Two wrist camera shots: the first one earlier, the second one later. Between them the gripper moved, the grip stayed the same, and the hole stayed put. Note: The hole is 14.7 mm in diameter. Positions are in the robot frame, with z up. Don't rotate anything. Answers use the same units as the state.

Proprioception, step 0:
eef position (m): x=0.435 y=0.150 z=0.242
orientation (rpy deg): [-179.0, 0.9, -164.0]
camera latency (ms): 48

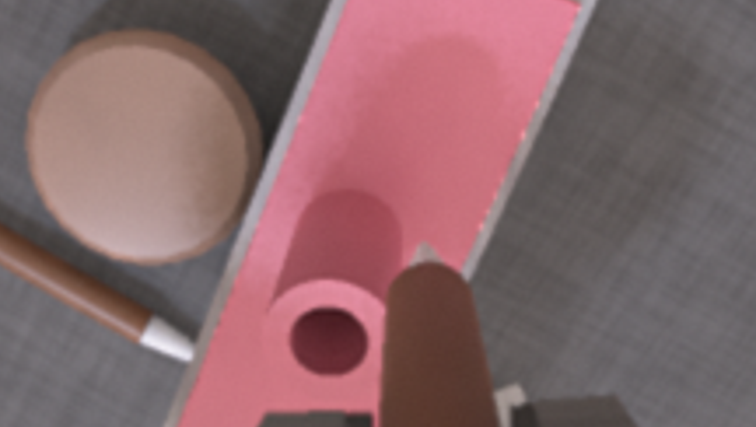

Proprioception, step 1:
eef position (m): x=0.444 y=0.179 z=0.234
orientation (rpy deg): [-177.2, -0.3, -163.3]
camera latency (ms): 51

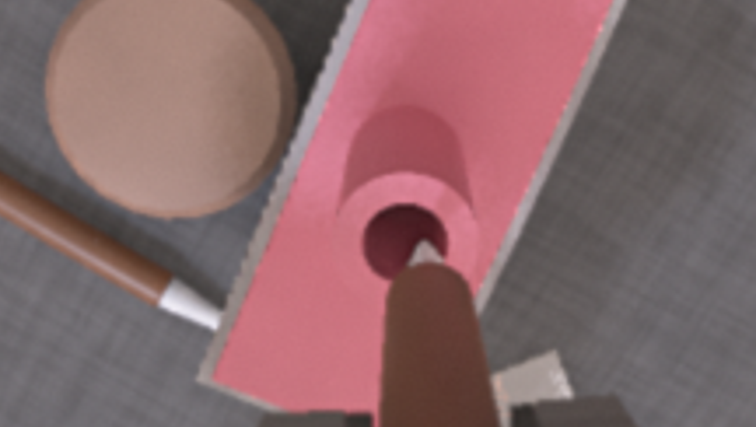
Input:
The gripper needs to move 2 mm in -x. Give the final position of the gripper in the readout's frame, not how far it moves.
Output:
x=0.442 y=0.179 z=0.234
